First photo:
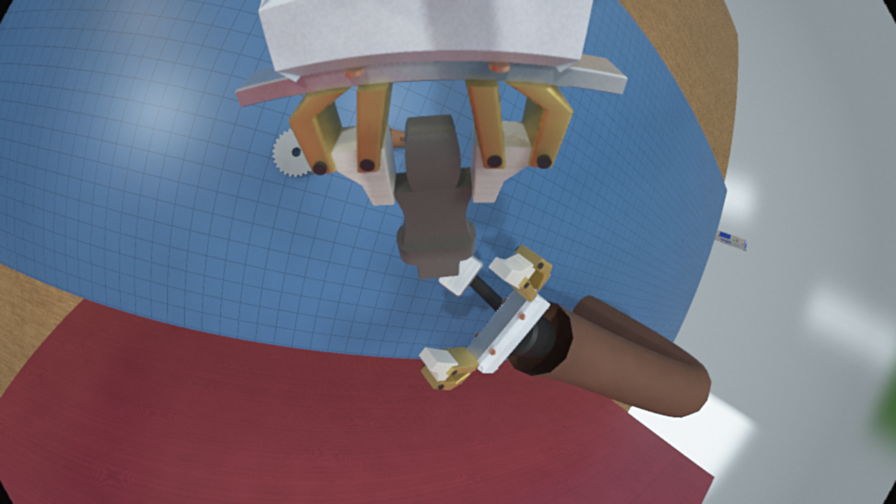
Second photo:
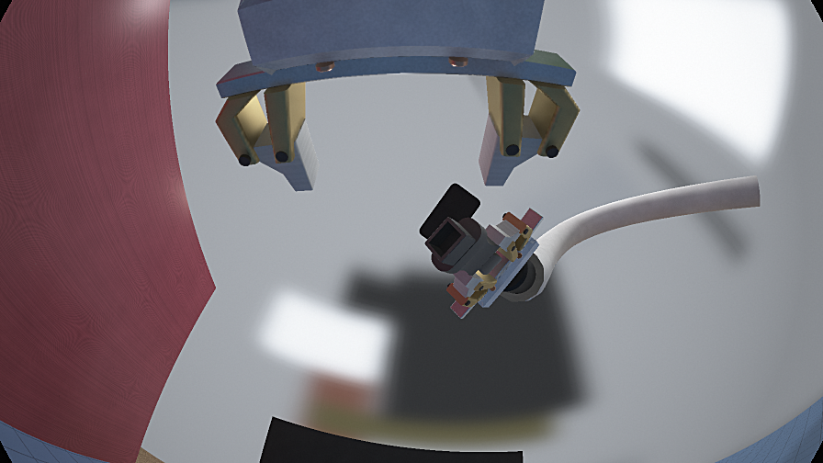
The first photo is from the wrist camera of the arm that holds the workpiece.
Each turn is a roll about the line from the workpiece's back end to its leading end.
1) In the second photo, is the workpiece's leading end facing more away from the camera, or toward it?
Toward
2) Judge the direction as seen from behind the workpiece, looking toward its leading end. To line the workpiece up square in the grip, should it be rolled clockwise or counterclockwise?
Clockwise
